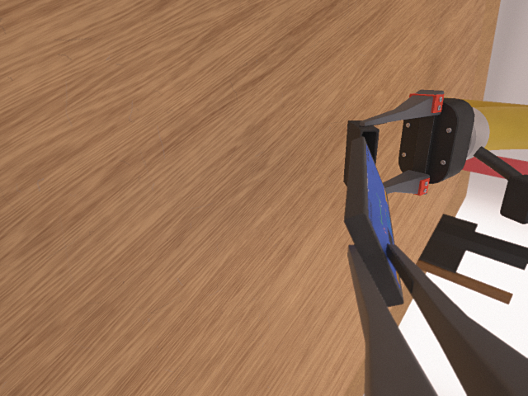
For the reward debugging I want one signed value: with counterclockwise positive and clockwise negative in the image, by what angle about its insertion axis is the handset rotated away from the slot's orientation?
26°

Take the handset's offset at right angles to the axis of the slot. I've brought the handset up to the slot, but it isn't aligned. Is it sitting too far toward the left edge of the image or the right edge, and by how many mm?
The right edge, 2.0 mm

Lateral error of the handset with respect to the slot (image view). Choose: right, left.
Right

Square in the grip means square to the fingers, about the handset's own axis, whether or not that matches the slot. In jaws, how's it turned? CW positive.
-27°

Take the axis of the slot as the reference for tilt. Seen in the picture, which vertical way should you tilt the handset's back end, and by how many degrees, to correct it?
Up, 5°

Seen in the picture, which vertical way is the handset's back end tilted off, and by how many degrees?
Down, 5°

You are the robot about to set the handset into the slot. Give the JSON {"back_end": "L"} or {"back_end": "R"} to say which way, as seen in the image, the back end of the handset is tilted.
{"back_end": "L"}

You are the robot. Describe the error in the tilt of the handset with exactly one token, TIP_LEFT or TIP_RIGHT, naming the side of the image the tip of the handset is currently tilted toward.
TIP_RIGHT

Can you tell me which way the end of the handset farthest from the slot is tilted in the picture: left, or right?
Left

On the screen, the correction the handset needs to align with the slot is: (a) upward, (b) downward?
(a) upward
